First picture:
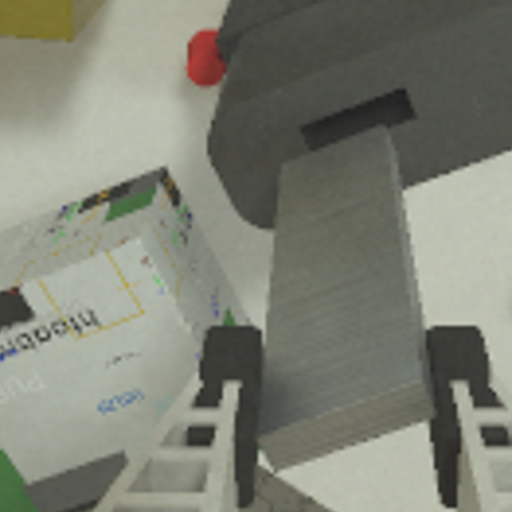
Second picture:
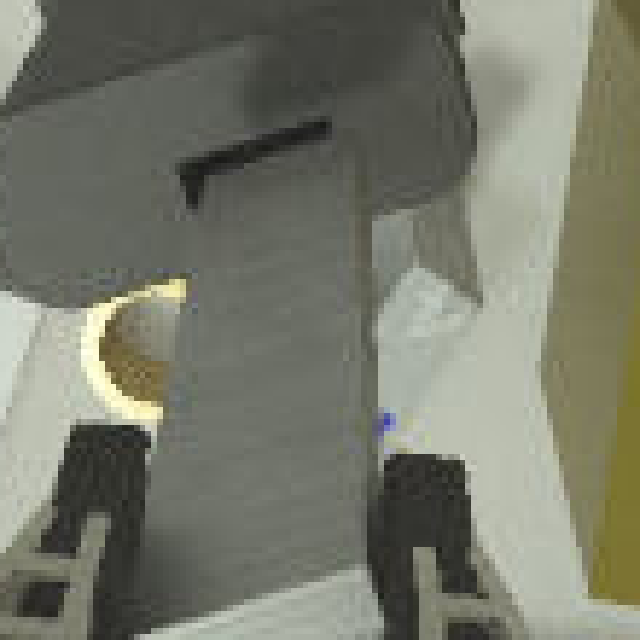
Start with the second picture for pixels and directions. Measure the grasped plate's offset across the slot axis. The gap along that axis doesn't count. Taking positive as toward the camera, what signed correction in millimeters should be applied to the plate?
-3.9 mm
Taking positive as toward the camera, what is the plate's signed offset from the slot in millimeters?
+3.9 mm
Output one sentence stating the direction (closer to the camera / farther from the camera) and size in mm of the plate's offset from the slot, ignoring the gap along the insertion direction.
The plate is 3.9 mm closer to the camera.
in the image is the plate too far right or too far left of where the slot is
too far right
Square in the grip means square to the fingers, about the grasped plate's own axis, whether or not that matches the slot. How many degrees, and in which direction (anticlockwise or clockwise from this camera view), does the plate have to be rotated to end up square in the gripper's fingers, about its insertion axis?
23.5°, clockwise
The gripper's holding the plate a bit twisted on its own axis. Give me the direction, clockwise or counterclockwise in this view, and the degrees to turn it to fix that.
Clockwise, 23.5°
